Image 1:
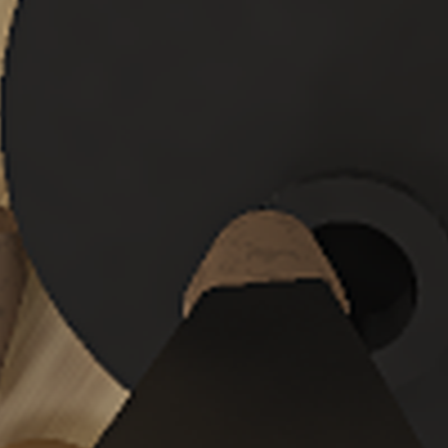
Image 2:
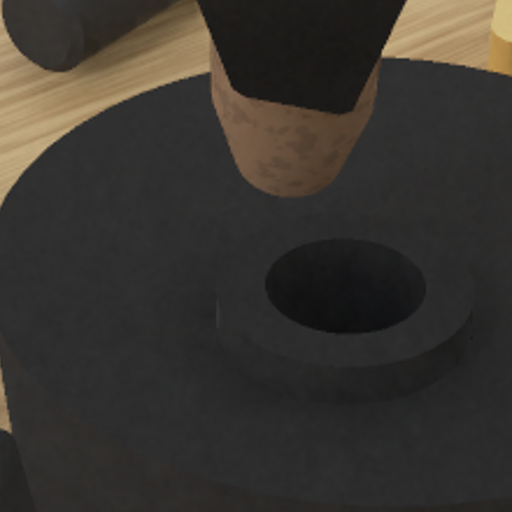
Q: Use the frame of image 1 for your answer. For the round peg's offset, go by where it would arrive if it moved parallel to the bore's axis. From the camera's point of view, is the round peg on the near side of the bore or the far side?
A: The near side.
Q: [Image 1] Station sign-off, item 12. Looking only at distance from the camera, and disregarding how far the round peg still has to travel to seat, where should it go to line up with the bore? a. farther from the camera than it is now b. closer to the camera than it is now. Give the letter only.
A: a
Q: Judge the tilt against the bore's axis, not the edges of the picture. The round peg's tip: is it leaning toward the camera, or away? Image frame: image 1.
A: toward
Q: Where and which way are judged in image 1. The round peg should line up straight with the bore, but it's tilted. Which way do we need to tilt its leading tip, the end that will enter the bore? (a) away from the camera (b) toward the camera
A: a
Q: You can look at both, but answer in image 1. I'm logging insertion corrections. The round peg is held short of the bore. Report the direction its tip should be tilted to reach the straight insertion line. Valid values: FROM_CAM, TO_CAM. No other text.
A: FROM_CAM
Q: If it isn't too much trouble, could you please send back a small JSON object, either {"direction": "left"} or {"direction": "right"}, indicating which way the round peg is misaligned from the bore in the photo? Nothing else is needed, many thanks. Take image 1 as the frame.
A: {"direction": "left"}
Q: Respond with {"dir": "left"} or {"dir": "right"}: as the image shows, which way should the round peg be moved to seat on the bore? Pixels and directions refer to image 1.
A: {"dir": "right"}
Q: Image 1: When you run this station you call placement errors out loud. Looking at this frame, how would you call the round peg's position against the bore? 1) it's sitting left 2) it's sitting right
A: 1
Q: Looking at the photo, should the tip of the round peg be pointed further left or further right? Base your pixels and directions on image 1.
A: It should be pointed further right.
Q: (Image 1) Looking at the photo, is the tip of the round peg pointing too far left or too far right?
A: It's pointing too far left.
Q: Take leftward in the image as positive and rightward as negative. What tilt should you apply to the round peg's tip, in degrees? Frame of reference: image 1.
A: -12.2°
